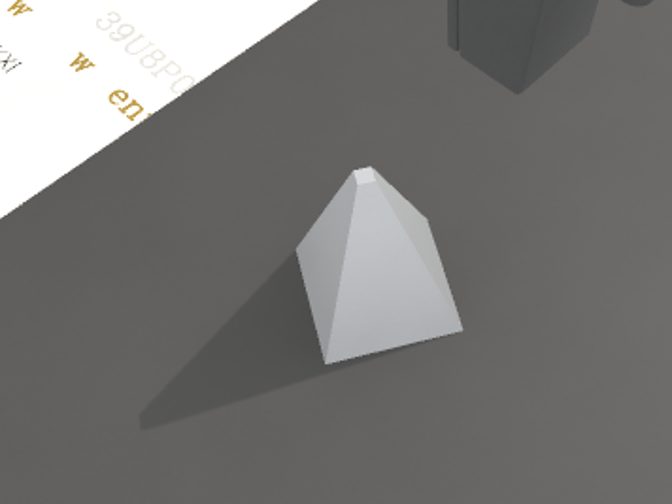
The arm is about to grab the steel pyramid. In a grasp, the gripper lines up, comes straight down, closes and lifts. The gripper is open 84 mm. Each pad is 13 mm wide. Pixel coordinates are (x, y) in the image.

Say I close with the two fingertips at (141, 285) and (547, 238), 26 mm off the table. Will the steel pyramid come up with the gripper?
Yes
